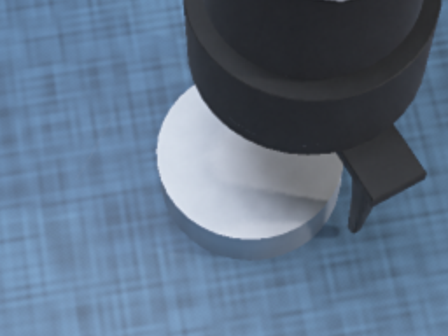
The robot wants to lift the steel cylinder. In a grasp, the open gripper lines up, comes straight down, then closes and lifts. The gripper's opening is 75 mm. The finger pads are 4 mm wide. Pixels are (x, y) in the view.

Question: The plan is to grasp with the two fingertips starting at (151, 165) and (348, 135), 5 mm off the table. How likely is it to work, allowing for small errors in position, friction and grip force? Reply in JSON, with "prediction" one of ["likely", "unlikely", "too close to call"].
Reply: {"prediction": "likely"}
